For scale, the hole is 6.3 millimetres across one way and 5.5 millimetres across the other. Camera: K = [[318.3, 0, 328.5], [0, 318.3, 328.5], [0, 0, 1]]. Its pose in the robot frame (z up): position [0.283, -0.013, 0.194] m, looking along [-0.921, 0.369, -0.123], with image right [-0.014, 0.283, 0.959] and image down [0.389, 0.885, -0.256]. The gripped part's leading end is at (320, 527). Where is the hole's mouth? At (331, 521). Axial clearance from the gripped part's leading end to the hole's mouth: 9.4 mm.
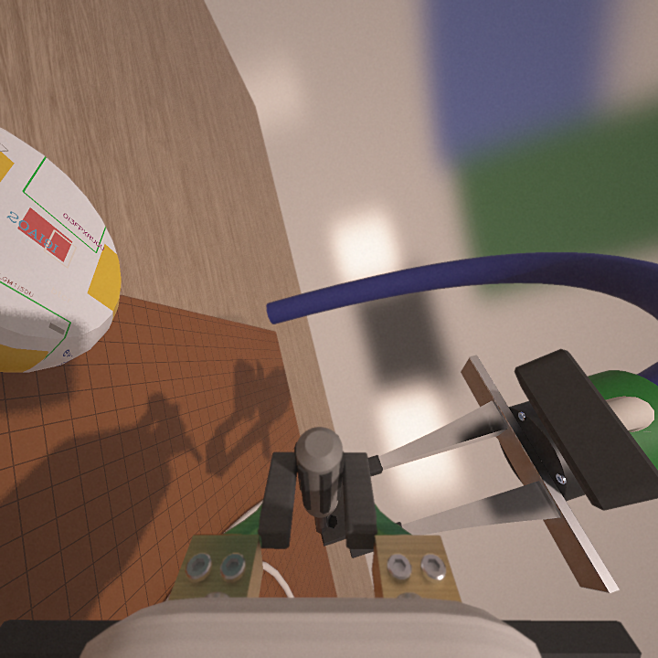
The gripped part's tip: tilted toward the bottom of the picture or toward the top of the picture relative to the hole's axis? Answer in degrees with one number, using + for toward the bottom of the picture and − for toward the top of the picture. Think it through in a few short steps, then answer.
Tip at (320, 527)
50 mm back along its center line: (320, 491)
If it were straight, that would be at (283, 531)
The difference has a component of 37.4 px toward the top of the picture
At about 2.99 px/mm, that's 37.4 / 2.99 = 12.5 mm
Its rear end leans asin(12.5 / 50) = 14° that way, so its tip points toward the bottom of the picture
Final answer: 14
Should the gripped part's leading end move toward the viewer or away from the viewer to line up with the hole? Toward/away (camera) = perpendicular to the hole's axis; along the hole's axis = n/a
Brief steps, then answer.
Tip at (320, 527), hole at (331, 521)
Gap along the axis ≈ 9.4 mm
Pushed straight in, it lands at (325, 527)
Its miss has a component of 5.8 px away from the viewer
Scale that way ≈ 1.82 px/mm
Offset = 5.8 / 1.82 = 3.2 mm
Final answer: toward
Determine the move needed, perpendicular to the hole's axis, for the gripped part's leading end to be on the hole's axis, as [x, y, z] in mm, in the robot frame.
[-1.7, -1.3, 3.4]
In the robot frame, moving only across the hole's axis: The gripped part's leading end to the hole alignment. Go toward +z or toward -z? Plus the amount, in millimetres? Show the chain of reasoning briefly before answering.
Move toward the bottom of the picture ≈ -2.4 mm, along [0.81, 0.58, -0.09]
Move away from the viewer ≈ -3.2 mm, along [-0.09, -0.04, -1.00]
z: -2.4 × -0.09 + -3.2 × -1.0 = 3.4 mm
Final answer: 3.4 mm +z
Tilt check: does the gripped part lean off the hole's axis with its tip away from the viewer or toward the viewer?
away
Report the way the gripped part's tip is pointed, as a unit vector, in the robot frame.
[-0.36, 0.89, -0.28]
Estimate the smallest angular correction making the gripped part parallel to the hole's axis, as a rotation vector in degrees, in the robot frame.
[14, 10, 13]
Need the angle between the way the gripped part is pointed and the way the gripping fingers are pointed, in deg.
70
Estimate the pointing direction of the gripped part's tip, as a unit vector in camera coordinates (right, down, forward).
[-0.01, 0.72, 0.69]
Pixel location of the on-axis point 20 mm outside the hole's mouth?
(320, 521)
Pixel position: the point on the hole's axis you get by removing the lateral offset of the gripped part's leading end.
(326, 521)
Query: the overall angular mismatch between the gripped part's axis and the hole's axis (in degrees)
22
